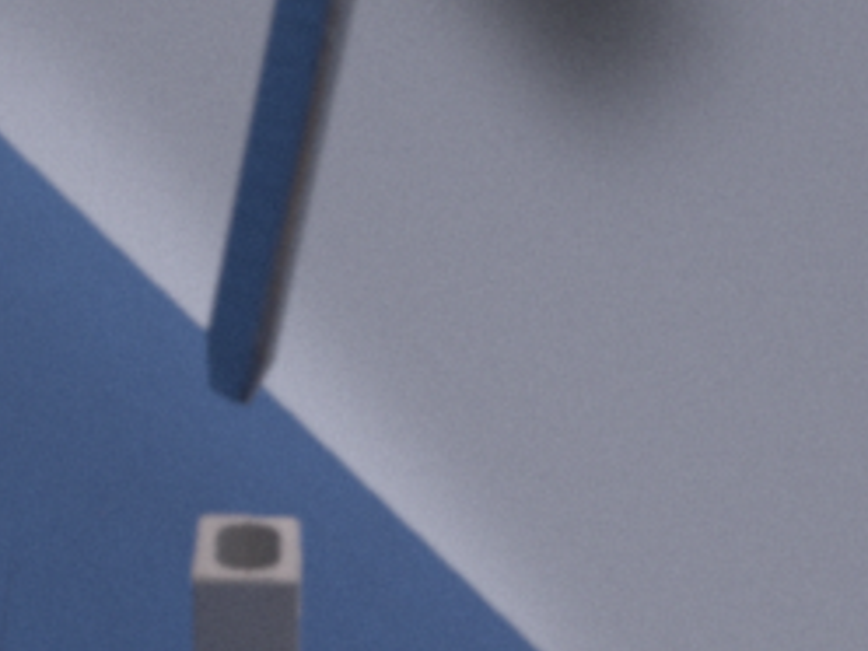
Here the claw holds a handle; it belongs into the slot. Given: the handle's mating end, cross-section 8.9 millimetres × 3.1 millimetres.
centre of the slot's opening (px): (248, 545)
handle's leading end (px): (229, 395)
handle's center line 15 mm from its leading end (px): (269, 210)
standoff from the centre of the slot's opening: 14 mm
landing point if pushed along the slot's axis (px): (228, 556)
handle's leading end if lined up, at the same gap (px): (249, 387)
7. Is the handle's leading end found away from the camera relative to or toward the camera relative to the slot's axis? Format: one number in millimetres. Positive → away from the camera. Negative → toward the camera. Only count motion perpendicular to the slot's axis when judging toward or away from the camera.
-3
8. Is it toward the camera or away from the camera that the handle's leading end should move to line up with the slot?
away
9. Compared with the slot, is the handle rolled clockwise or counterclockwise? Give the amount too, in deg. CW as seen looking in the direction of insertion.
29 degrees counterclockwise
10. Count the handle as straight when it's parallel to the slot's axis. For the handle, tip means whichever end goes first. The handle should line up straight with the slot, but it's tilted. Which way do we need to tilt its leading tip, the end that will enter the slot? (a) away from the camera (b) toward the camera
a
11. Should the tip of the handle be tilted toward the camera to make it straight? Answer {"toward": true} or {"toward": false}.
{"toward": false}
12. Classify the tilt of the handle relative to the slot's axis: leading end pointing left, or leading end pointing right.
left
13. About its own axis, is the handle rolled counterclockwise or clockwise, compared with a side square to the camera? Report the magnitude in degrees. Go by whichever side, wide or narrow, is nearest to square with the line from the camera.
30 degrees counterclockwise
